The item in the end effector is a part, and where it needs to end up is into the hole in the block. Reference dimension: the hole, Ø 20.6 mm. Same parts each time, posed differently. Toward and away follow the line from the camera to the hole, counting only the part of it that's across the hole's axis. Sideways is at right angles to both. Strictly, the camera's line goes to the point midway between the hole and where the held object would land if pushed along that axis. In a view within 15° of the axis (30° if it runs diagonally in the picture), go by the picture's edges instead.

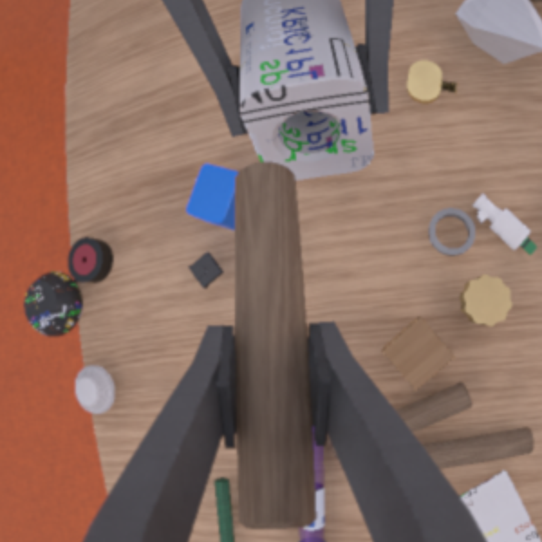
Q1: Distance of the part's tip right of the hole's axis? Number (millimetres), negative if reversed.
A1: -15.0
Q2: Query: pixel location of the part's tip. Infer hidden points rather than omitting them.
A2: [265, 177]
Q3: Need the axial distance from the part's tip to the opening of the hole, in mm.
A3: 16.1

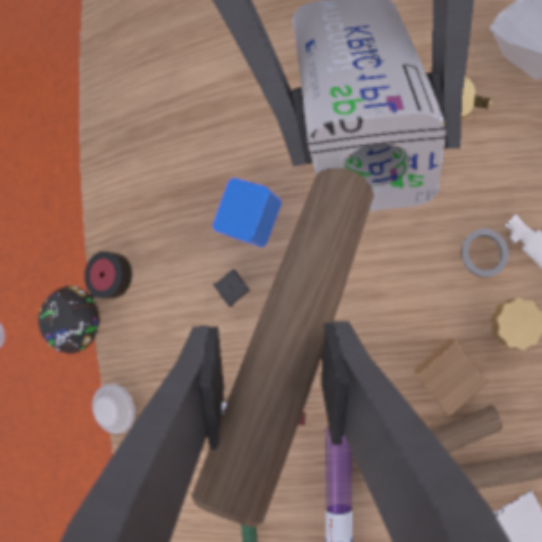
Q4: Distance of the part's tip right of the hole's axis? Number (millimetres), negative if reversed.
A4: -10.7
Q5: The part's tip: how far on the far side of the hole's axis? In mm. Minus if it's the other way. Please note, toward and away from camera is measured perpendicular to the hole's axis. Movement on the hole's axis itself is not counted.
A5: 0.7
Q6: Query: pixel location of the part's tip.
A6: [345, 185]
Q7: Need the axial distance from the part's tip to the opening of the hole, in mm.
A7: 3.0

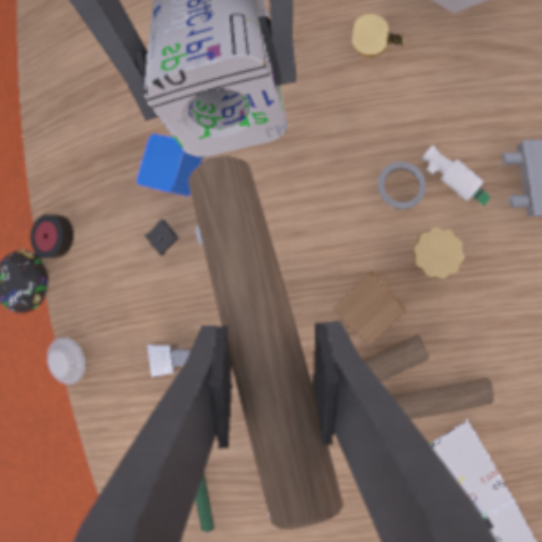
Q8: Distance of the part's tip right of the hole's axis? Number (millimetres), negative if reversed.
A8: -1.2
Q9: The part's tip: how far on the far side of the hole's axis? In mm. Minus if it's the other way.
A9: -3.6
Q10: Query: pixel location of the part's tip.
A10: [218, 172]
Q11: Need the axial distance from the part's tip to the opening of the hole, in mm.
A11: 26.3

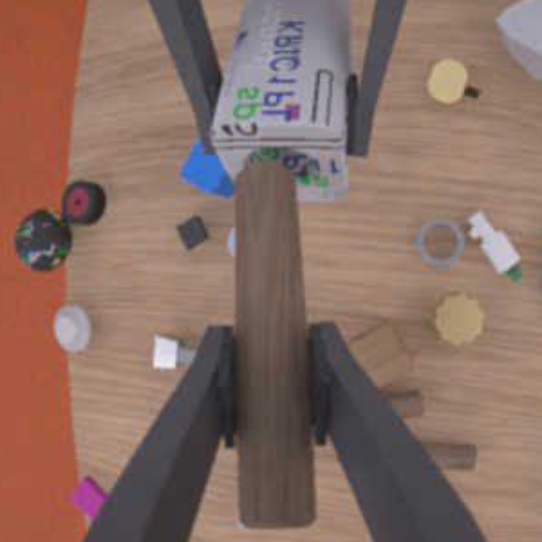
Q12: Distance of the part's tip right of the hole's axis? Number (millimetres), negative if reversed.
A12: -4.6
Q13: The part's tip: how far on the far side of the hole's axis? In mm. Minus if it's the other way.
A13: -2.4
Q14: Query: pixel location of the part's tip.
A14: [265, 177]
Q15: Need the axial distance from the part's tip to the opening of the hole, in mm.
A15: 5.5

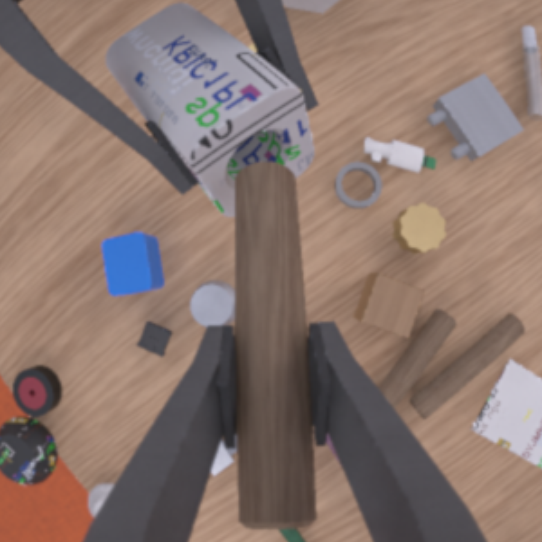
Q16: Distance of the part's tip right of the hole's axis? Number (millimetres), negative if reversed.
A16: -2.3
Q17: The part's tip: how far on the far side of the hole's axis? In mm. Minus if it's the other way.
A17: 0.9
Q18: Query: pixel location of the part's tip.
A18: [265, 177]
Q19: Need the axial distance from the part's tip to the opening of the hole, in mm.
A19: 5.7

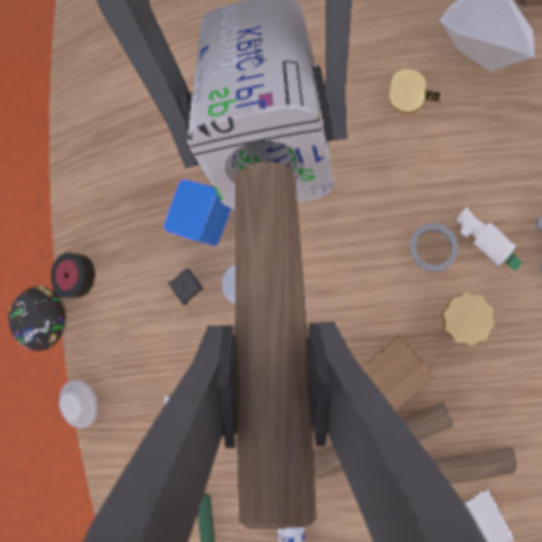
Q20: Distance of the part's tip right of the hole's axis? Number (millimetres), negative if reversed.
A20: 0.0
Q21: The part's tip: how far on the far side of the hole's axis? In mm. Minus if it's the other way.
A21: 0.0
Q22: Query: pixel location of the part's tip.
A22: [265, 177]
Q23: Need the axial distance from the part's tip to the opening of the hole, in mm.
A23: 4.2

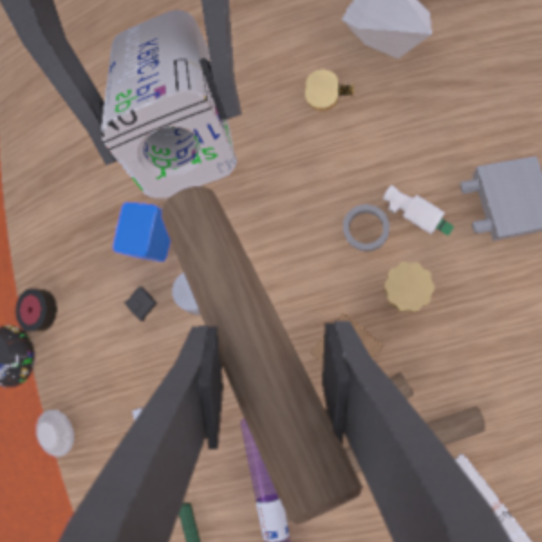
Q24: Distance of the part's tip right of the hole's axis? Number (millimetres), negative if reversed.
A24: 4.0
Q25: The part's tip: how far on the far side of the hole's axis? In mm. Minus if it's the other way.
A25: -1.8
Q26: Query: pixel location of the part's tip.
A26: [188, 205]
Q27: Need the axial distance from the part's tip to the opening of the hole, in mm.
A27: 28.5

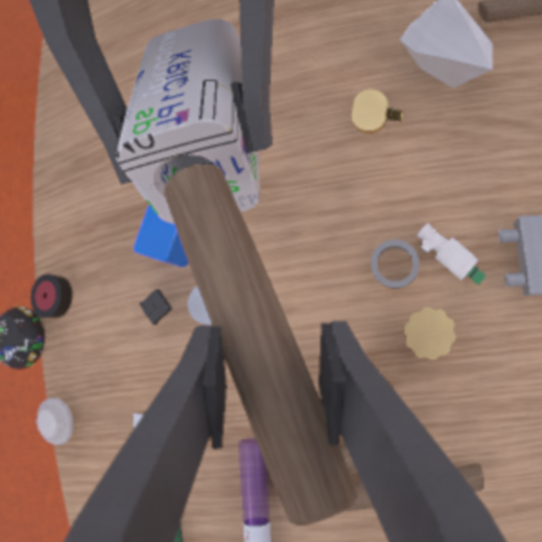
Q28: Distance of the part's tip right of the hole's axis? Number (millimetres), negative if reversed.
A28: 0.8
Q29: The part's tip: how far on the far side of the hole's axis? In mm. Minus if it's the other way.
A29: -12.3
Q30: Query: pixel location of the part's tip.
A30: [192, 181]
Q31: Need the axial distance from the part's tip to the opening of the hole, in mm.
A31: 11.4
